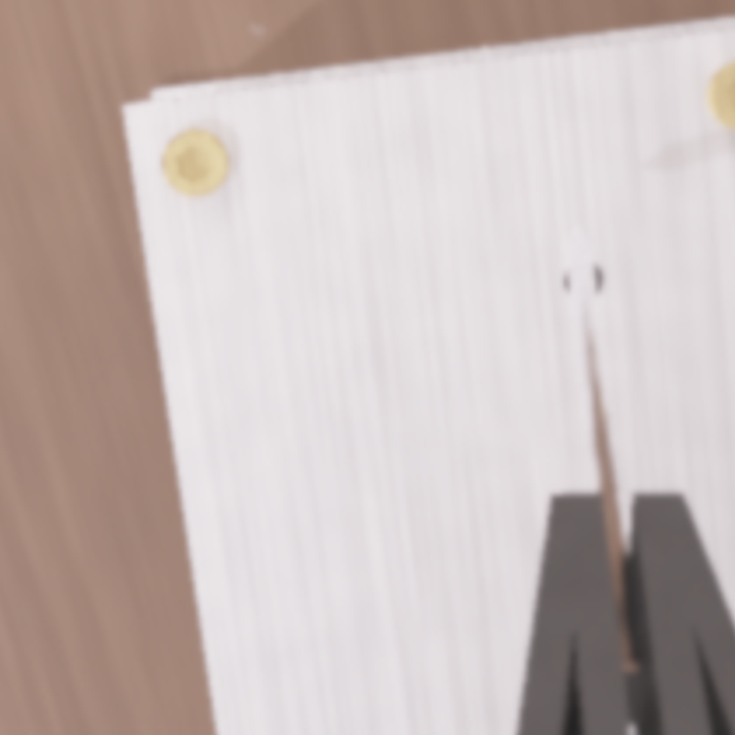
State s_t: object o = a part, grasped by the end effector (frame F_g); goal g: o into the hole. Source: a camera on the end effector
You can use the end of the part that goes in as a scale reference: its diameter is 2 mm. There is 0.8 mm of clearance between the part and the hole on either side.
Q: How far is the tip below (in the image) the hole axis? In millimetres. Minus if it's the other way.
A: -5.3
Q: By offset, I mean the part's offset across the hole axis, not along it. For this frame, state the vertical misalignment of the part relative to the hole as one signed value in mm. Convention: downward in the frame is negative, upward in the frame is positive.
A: +5.3 mm
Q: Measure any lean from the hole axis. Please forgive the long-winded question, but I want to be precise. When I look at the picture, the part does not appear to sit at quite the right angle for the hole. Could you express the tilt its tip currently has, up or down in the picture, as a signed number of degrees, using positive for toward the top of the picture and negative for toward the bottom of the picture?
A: +22°
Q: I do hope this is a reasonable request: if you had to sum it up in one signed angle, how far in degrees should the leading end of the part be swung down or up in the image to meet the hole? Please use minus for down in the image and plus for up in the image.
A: -22°
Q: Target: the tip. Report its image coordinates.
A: (576, 229)
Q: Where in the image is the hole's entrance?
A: (584, 280)
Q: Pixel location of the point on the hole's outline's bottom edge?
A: (583, 301)
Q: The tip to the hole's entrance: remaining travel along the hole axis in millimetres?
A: Can't tell exactly from nearly end-on: about 0 to 22 mm. A look from the side would settle it.
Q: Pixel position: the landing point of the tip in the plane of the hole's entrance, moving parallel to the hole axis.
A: (571, 220)
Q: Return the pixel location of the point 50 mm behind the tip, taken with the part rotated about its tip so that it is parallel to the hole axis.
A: (618, 316)
